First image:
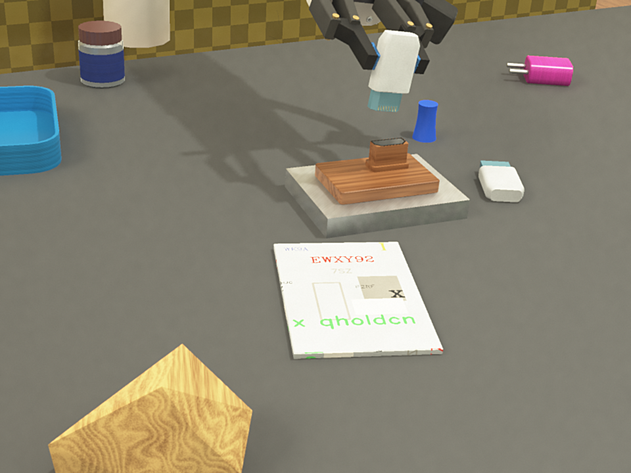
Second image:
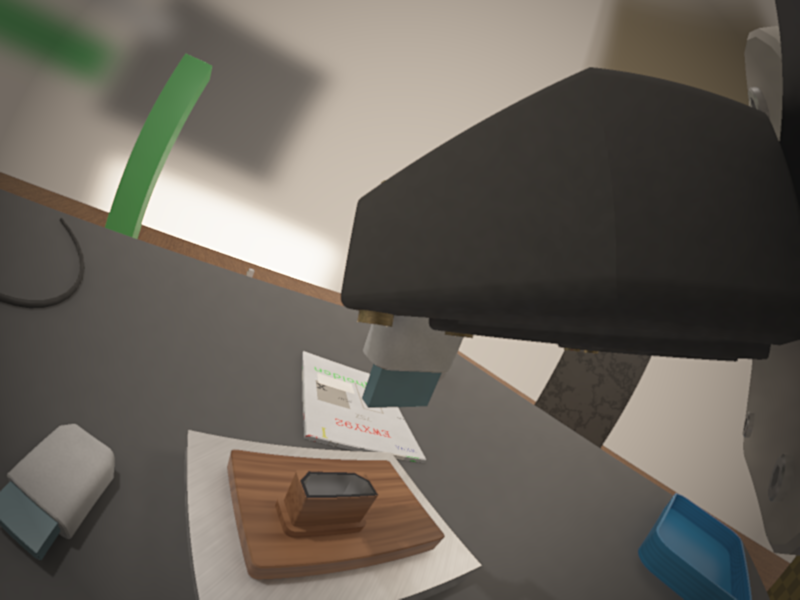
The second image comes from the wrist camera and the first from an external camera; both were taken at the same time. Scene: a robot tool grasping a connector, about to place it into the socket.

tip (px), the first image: (384, 109)
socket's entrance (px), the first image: (389, 142)
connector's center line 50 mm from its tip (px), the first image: (400, 38)
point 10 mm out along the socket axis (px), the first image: (390, 129)
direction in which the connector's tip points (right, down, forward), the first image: [-0.19, 0.89, 0.42]
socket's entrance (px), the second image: (338, 484)
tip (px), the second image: (393, 400)
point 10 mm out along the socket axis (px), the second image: (350, 462)
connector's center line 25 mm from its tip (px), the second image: (420, 328)
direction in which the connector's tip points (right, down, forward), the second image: [-0.32, 0.93, 0.19]
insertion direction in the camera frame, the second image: [-0.43, 0.90, 0.10]
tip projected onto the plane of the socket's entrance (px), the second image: (357, 465)
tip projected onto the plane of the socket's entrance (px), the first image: (380, 148)
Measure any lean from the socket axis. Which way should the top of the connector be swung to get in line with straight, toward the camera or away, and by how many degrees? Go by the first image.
Toward the camera, 4°
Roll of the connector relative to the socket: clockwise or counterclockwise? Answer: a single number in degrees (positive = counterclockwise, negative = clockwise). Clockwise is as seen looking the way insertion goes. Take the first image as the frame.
0
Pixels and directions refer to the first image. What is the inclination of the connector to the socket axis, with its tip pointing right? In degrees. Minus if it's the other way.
-7
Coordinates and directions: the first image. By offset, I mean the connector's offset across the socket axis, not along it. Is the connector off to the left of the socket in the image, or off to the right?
It's off to the left.
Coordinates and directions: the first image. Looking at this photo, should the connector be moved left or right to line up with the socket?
It should be moved right.
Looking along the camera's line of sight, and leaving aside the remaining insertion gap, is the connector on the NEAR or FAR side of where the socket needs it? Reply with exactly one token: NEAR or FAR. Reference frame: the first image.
NEAR
